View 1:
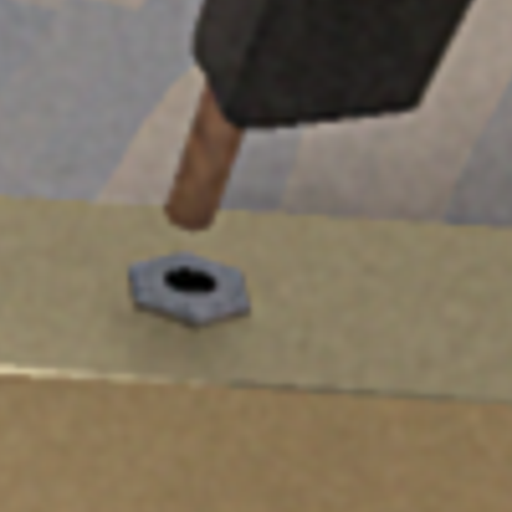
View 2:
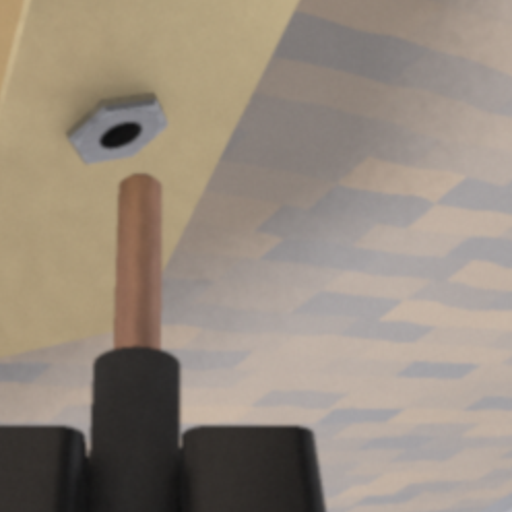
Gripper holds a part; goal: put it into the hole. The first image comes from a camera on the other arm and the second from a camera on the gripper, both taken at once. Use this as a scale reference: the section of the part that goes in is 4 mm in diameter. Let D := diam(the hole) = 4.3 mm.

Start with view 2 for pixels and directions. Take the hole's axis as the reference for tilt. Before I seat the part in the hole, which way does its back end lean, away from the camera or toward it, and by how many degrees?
Toward the camera, by 8 degrees.
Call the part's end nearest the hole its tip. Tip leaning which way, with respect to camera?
Away from the camera.
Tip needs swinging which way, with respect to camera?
Toward the camera.
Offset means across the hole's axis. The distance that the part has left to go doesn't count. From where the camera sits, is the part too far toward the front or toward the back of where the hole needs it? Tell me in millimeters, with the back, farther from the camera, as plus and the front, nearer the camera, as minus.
-1.3 mm
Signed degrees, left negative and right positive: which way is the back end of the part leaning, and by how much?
-20°
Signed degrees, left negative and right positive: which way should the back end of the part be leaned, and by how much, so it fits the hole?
+20°
